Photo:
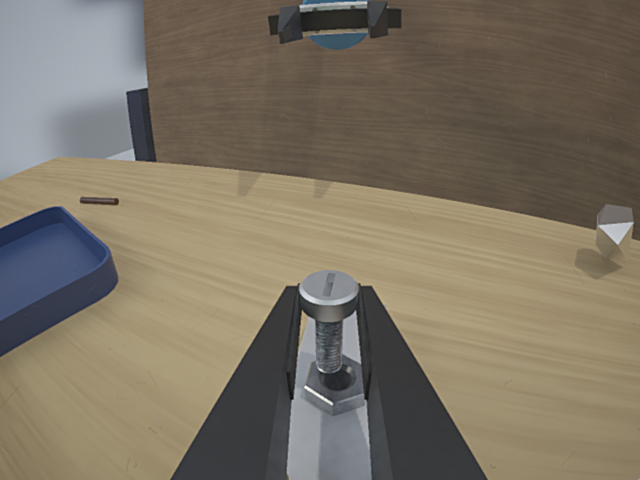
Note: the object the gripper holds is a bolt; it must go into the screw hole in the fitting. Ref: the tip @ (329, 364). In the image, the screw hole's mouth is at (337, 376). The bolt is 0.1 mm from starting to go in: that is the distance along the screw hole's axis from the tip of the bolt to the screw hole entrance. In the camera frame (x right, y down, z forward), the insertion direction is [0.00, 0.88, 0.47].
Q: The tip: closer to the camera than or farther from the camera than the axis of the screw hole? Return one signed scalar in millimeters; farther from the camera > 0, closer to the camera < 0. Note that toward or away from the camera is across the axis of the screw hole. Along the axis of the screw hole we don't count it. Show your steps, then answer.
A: Tip at (329, 364), screw hole at (337, 376)
Gap along the axis ≈ 0.1 mm
Pushed straight in, it lands at (329, 364)
Its miss has a component of 12.1 px farther from the camera
Scale that way ≈ 2.45 px/mm
Offset = 12.1 / 2.45 = 4.9 mm
=> +4.9
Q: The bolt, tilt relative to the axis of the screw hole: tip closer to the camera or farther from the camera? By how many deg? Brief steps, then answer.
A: If it were straight, the bolt would be seen about 42° from end-on
It's seen about 42° from end-on
Its upper end leans 42 - 42 = 0°
=> 0°
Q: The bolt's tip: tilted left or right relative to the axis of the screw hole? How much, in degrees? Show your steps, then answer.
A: Tip at (329, 364)
30 mm back along its center line: (329, 284)
If it were straight, that would be at (329, 284)
The difference has a component of 0.0 px right
At about 3.93 px/mm, that's 0.0 / 3.93 = 0.0 mm
Its upper end leans asin(0.0 / 30) = 0° that way
=> 0°
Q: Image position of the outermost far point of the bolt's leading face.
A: (329, 355)
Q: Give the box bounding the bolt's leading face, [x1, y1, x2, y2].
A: [316, 355, 341, 373]
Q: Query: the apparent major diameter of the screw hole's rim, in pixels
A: 29 px
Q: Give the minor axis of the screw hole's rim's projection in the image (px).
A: 22 px
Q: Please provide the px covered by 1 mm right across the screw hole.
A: 3.4
